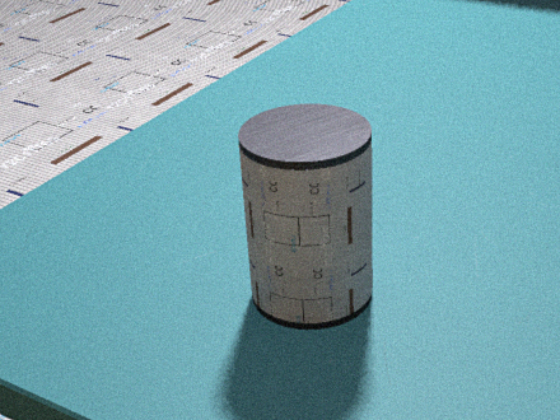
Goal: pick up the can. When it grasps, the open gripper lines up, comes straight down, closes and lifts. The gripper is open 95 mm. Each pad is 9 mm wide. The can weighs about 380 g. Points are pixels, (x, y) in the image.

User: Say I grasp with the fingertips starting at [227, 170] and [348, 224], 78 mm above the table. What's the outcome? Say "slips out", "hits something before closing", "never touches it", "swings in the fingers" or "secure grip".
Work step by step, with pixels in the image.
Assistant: Way in: clear.
The fingers overlap it by 32 mm from their tips.
Width at the pads: 69 mm
Once gripped, the pads press on it about 20° from head-on.
Weight: about 380 g
Center of mass: [308, 216], 20 mm horizontally from the middle of where it's gripped
The pads can hold that.
Answer: secure grip
